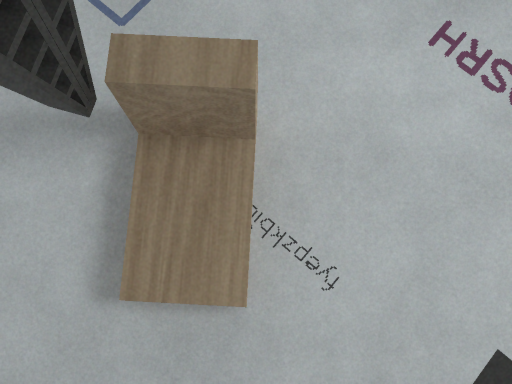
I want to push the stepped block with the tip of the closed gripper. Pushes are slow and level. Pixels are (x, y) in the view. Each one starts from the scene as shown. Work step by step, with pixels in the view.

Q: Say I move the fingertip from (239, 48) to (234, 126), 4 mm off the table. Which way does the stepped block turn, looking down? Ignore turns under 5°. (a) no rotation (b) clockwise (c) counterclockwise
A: Center of mass: (192, 151)
Looking along the push, its line passes 14 mm left of the center of mass.
Pushing on the left turns it clockwise.
Answer: b

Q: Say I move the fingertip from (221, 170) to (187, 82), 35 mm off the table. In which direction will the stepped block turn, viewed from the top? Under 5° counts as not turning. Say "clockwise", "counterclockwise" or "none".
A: Center of mass: (192, 151)
Looking along the push, its line passes 7 mm right of the center of mass.
Pushing on the right turns it counterclockwise.
Answer: counterclockwise

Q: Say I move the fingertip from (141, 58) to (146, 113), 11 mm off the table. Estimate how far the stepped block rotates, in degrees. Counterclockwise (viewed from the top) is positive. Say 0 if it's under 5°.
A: Center of mass: (192, 151)
Looking along the push, its line passes 17 mm right of the center of mass.
Pushing on the right turns it counterclockwise.
Answer: 17

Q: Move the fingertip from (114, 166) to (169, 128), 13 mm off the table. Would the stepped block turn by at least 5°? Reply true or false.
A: Center of mass: (192, 151)
Looking along the push, its line passes 15 mm left of the center of mass.
Pushing on the left turns it clockwise.
Answer: true

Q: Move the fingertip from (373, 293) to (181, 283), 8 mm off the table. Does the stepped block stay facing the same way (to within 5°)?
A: Center of mass: (192, 151)
Looking along the push, its line passes 49 mm left of the center of mass.
Pushing on the left turns it clockwise.
Answer: No

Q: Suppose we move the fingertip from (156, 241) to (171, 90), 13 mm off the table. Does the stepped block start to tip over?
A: Center of mass: (192, 151)
The push is 13 mm up, and the edge of the base is 26 mm past the center of mass.
Tipping takes table friction over about 2.0, and most tables have less.
Answer: No.

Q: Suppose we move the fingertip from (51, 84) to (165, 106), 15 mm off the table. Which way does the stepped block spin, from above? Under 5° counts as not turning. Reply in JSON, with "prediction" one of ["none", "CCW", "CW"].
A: Center of mass: (192, 151)
Looking along the push, its line passes 17 mm left of the center of mass.
Pushing on the left turns it clockwise.
Answer: {"prediction": "CW"}
